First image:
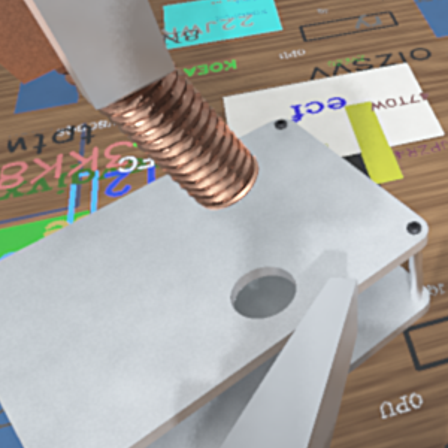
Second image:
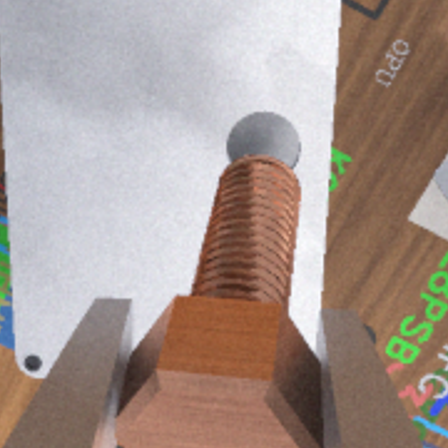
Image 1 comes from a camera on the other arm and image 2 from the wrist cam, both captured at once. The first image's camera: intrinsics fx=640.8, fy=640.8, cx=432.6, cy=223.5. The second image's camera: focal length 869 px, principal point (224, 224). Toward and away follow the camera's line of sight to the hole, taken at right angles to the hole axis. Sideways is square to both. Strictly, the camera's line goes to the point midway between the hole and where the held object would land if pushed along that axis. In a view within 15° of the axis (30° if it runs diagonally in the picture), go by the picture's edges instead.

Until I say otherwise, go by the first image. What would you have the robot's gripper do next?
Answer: Swing the gripped object's rear end 19.7° right, pivoting on its leading end. Move the gripped object 2.2 mm to the near side. Then guide it straight in.
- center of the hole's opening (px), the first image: (263, 291)
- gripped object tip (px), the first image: (228, 181)
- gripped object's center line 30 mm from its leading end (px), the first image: (156, 106)
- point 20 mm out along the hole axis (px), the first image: (249, 251)
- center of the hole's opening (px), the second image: (263, 148)
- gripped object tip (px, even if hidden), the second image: (259, 188)
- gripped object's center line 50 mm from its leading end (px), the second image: (232, 339)
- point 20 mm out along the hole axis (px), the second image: (265, 165)
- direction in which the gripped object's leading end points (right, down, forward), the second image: [0.13, -0.59, 0.79]
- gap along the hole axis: 46.4 mm
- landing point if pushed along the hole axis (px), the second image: (256, 143)
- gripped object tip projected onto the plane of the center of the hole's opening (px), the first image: (263, 286)
